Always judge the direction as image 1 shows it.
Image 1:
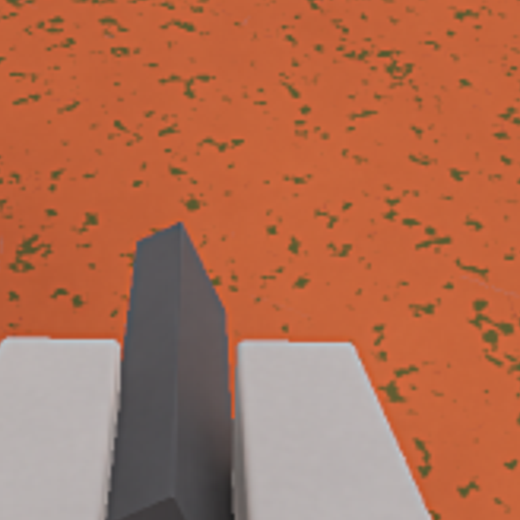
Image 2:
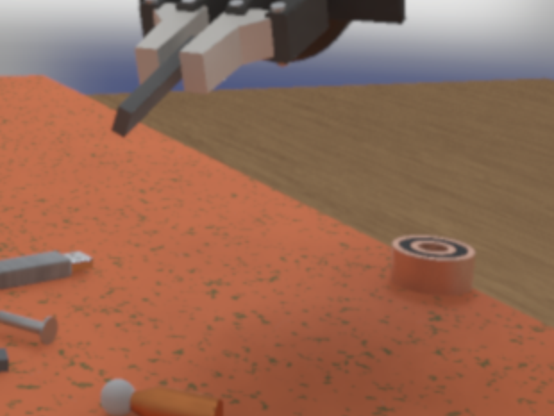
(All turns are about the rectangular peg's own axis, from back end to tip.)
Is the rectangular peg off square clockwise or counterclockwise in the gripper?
Counterclockwise
